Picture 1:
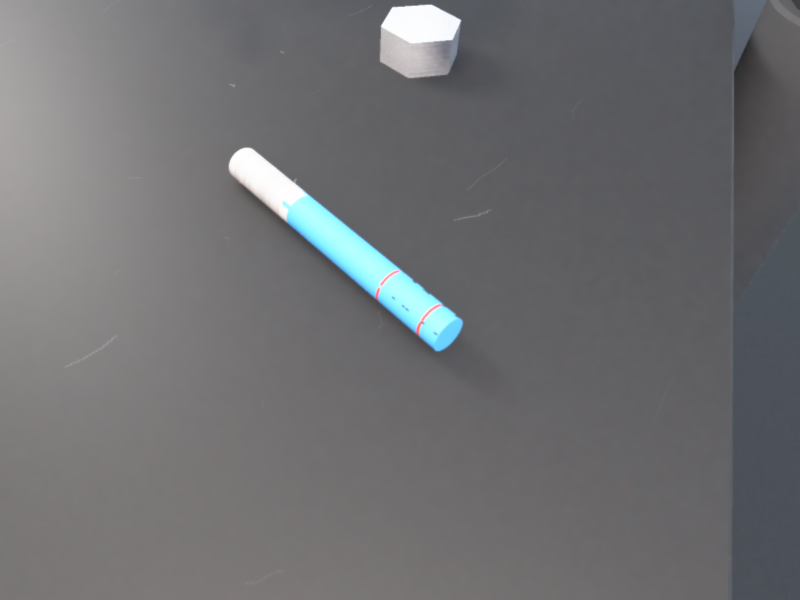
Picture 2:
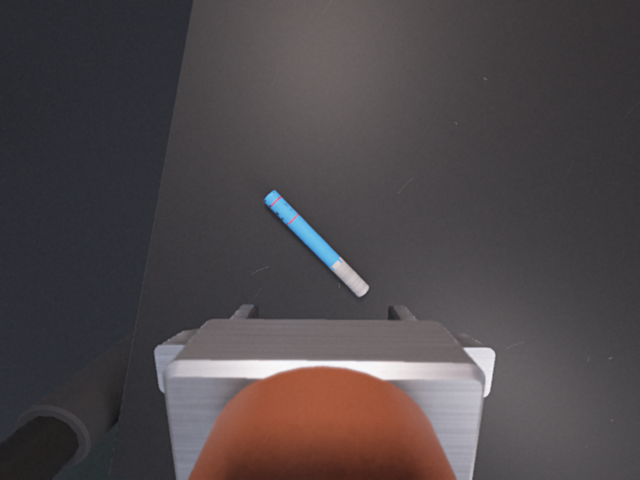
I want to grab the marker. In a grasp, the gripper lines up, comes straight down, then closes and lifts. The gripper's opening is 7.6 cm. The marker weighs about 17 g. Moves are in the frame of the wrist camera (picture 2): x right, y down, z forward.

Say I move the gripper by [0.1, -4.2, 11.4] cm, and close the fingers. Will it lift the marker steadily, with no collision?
Yes

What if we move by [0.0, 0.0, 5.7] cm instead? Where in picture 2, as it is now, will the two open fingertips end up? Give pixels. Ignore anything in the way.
[276, 296] and [368, 297]

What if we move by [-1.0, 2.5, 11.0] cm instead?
[275, 309] and [349, 310]
